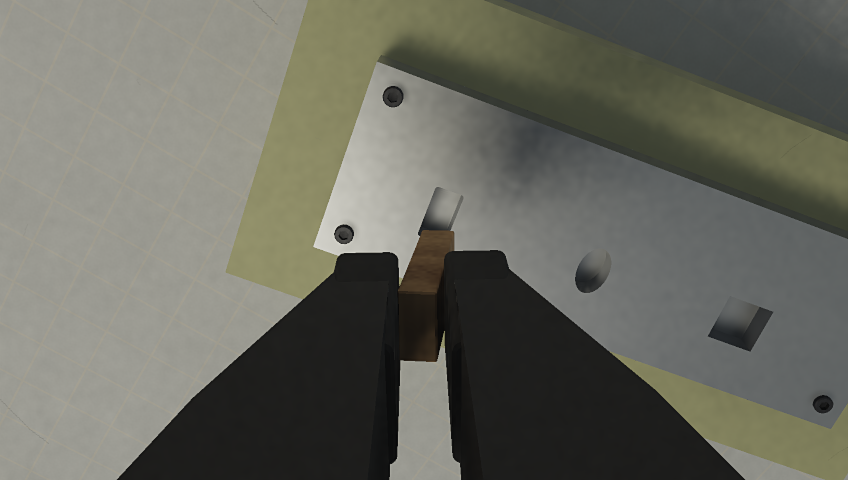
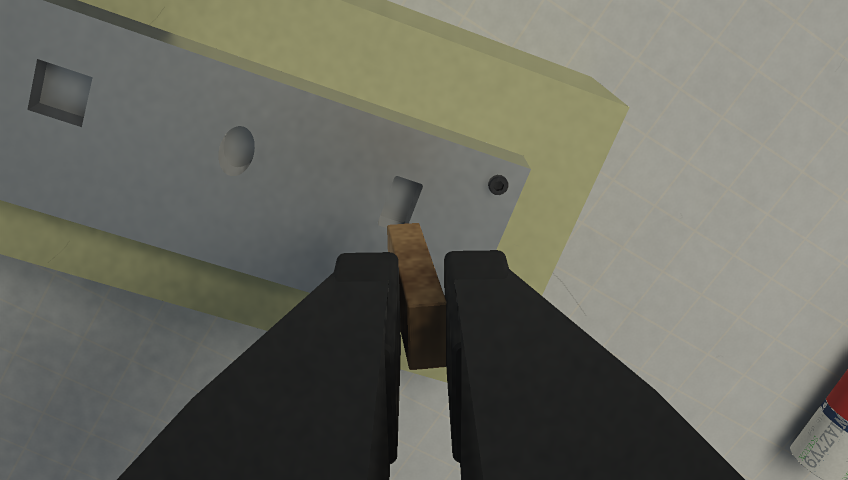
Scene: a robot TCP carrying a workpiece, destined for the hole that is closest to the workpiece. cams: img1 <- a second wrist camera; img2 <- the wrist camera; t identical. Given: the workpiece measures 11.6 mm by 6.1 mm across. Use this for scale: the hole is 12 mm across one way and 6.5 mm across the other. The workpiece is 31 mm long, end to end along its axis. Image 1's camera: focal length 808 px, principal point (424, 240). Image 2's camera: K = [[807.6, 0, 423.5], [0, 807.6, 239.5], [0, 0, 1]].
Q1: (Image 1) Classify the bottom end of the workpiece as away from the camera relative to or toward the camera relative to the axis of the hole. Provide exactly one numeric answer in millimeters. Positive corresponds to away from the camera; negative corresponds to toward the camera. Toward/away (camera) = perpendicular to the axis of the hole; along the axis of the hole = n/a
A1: 0.0

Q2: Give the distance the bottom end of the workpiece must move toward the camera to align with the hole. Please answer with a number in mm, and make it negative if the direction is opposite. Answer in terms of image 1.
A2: 0.0

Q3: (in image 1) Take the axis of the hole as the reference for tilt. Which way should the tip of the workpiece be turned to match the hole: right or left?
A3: Left

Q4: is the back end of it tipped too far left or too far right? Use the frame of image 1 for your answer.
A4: left

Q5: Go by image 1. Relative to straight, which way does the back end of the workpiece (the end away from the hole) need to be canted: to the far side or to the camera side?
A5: Far side

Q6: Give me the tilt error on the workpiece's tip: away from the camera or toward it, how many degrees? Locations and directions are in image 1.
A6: Away from the camera, 2°

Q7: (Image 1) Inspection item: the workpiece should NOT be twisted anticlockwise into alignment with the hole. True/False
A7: True

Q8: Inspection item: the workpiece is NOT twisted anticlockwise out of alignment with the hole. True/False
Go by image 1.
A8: False
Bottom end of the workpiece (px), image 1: (438, 259)
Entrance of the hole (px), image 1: (440, 215)
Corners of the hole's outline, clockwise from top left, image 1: (436, 186), (464, 196), (444, 245), (416, 235)
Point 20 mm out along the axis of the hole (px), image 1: (438, 248)
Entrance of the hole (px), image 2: (400, 204)
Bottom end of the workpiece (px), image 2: (403, 251)
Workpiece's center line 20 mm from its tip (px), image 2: (418, 303)
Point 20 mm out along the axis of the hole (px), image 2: (402, 240)
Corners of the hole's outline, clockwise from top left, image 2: (395, 175), (423, 184), (404, 233), (376, 224)
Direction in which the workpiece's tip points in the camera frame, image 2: [-0.14, -0.41, 0.90]
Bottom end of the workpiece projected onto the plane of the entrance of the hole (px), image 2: (400, 204)
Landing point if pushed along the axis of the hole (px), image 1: (440, 215)
